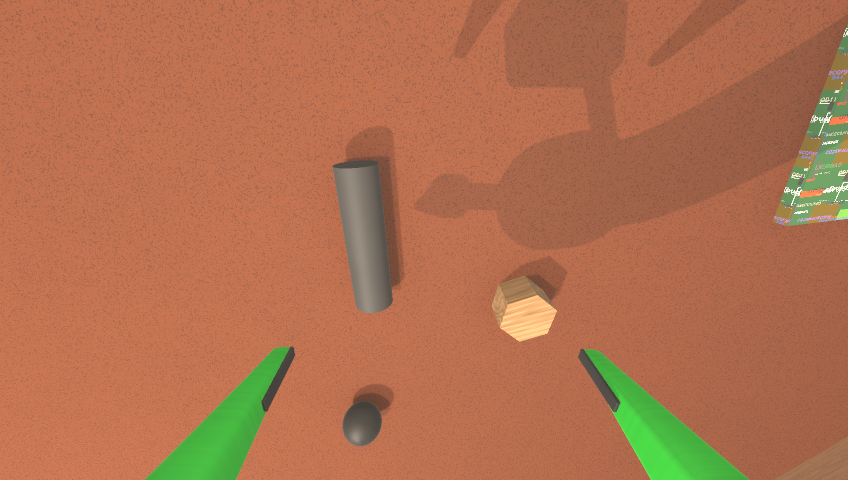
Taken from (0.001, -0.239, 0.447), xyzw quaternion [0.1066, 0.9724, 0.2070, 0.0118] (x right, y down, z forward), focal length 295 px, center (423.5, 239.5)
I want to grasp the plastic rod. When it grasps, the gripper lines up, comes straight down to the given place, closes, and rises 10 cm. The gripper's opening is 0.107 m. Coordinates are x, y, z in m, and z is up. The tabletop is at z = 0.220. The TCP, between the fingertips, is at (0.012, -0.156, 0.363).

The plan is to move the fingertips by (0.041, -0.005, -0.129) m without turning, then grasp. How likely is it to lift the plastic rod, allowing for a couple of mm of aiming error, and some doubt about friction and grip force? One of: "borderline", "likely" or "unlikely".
likely

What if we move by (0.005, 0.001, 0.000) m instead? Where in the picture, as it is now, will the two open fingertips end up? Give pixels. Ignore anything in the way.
(282, 355) and (565, 357)

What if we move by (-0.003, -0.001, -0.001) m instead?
(301, 343) and (583, 346)

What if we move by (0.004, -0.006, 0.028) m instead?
(233, 412) and (611, 412)

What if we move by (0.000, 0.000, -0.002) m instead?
(296, 347) and (576, 349)
